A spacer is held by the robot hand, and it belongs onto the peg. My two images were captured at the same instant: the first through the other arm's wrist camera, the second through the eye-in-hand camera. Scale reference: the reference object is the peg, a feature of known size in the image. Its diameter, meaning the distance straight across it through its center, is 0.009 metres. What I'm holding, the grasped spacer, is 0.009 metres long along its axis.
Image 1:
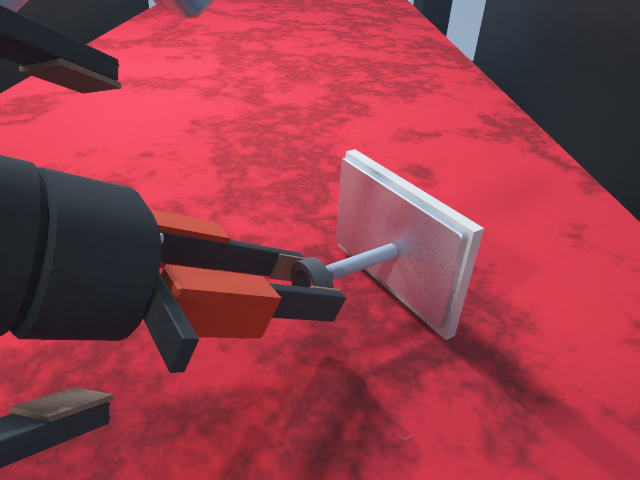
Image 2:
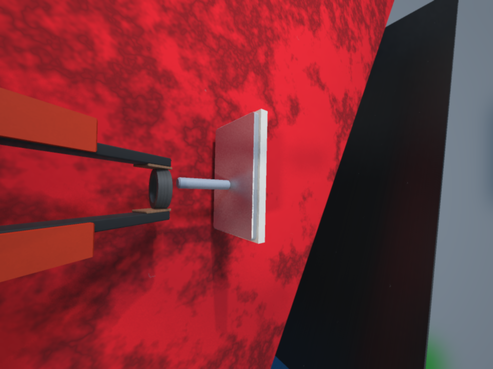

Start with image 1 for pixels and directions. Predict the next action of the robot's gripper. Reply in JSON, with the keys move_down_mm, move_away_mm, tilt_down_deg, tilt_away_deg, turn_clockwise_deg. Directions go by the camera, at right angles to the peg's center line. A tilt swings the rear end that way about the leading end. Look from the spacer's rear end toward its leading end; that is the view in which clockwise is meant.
{"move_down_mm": -3.3, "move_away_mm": 3.9, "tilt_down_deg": 0, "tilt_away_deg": 0, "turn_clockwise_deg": 0}
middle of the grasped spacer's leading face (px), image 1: (319, 282)
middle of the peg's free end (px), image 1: (327, 273)
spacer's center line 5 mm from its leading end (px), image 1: (311, 285)
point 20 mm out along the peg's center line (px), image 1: (295, 284)
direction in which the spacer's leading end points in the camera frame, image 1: [0.84, -0.26, 0.47]
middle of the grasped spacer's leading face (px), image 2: (166, 188)
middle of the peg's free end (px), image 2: (177, 182)
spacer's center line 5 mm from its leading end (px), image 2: (159, 188)
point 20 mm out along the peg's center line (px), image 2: (149, 181)
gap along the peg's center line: 8.1 mm
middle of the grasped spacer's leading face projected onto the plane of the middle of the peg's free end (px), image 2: (177, 189)
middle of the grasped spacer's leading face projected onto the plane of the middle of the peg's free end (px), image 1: (332, 278)
